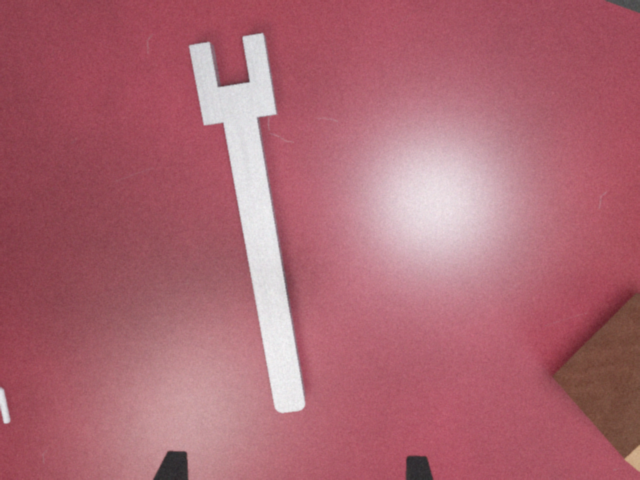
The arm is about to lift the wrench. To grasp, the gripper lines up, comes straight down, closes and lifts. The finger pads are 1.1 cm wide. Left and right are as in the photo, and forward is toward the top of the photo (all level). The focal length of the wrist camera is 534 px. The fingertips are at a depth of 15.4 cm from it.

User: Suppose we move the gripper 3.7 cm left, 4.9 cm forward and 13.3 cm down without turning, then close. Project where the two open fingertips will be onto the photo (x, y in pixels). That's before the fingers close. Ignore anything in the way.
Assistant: [182, 220] and [302, 221]

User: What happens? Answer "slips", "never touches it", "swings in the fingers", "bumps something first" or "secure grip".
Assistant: secure grip

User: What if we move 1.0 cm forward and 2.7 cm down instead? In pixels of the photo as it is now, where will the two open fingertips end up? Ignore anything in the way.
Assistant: [209, 388] and [395, 391]

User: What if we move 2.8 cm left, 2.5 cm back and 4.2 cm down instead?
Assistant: [149, 453] and [313, 456]
